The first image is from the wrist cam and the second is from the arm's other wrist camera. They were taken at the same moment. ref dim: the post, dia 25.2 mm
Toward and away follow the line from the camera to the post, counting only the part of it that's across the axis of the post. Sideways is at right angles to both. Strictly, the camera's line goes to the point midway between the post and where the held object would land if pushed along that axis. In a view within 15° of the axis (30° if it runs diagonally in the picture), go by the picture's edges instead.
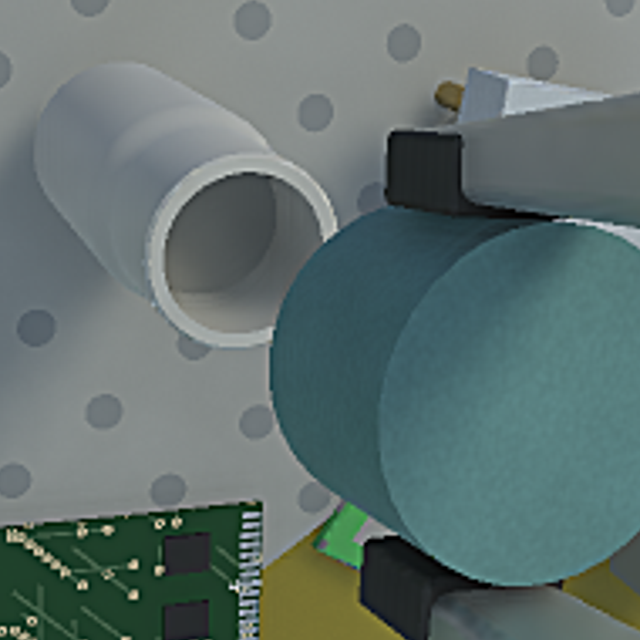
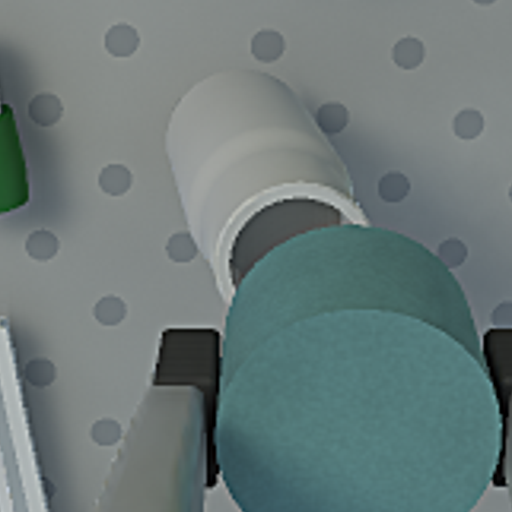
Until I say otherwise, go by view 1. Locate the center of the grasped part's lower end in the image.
(416, 357)
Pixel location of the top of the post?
(244, 254)
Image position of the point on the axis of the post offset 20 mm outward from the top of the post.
(299, 301)
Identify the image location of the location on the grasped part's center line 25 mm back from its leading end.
(540, 404)
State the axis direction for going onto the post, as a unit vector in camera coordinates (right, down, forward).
[-0.24, -0.12, 0.96]
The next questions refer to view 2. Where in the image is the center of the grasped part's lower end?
(348, 340)
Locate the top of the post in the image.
(296, 261)
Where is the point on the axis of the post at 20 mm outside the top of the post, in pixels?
(320, 312)
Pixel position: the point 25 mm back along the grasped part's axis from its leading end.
(358, 434)
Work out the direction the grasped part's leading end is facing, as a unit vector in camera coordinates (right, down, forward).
[0.00, -0.42, 0.91]
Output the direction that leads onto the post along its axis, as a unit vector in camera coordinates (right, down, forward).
[-0.16, -0.42, 0.89]
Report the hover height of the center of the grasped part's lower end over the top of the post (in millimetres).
40.5 mm
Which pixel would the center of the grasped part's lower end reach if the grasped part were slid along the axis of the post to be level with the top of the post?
(295, 231)
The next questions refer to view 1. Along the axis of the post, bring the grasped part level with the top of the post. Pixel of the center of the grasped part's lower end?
(282, 253)
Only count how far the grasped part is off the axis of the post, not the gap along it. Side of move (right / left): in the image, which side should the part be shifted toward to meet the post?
Left
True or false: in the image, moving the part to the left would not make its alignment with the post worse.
True
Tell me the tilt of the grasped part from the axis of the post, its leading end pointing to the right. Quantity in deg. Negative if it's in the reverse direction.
-1
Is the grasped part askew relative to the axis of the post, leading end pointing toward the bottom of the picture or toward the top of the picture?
Down
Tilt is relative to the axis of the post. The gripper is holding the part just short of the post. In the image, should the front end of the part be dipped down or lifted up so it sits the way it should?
up
